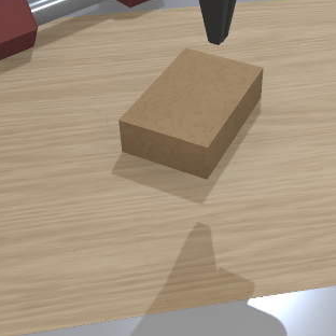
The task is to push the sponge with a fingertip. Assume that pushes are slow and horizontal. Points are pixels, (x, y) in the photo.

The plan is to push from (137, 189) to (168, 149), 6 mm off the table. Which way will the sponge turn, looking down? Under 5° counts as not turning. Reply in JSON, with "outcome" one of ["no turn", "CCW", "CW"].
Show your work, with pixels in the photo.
In the photo, it goes mostly up.
The center of mass is at (195, 108). Projected to the push's height, it's at (195, 116).
The push's line passes through the center of mass.
Pushing up, through the center of mass, slides it with almost no turn.
Answer: {"outcome": "no turn"}
